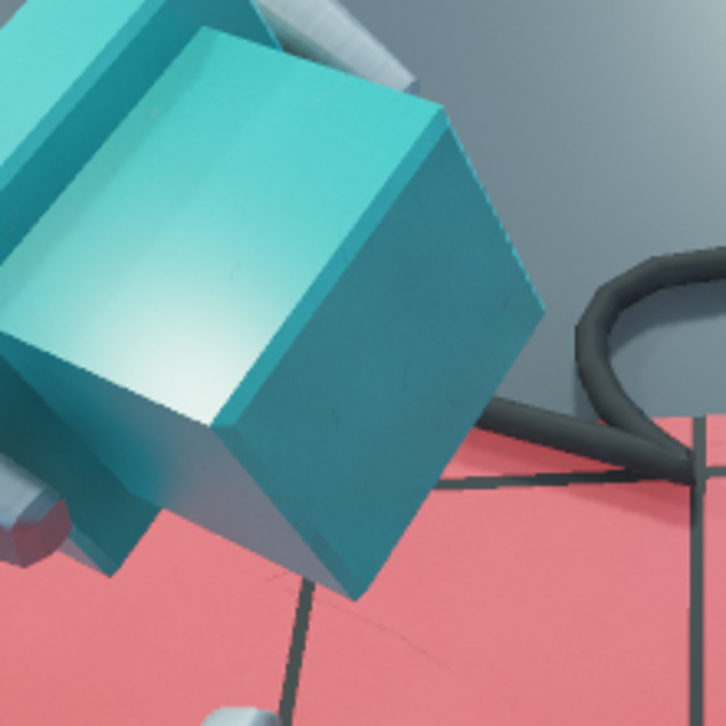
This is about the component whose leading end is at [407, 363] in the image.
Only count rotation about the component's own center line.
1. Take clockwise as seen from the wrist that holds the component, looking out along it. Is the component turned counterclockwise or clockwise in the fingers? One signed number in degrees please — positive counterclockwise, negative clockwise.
-8
